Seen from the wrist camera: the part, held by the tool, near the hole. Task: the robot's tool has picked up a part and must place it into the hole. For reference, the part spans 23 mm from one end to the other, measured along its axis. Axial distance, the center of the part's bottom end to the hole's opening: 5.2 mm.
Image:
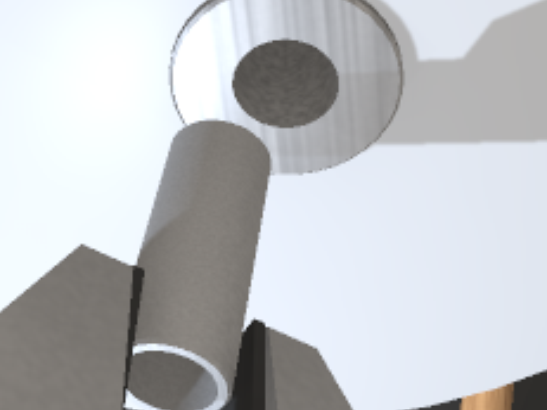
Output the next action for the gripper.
Swing the part's rear end 7° to the right and 7° toward the viewer, pivoting on its leading end. Shift the part 5.9 mm to the right and 4.8 mm toward the viewer. Then guide it straight in.
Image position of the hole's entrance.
(285, 84)
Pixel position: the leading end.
(220, 158)
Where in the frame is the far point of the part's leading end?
(221, 194)
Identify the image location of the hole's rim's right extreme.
(338, 86)
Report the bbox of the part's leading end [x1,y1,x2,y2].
[170, 120, 271, 194]
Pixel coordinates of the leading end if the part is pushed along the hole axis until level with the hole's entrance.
(222, 123)
